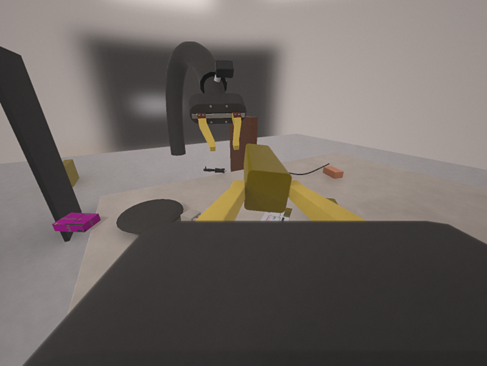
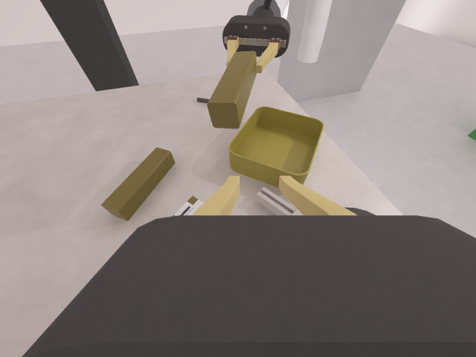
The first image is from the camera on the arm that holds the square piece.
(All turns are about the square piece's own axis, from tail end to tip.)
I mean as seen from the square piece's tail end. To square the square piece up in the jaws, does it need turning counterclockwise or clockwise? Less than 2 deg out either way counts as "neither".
Counterclockwise

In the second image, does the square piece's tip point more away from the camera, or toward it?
Toward
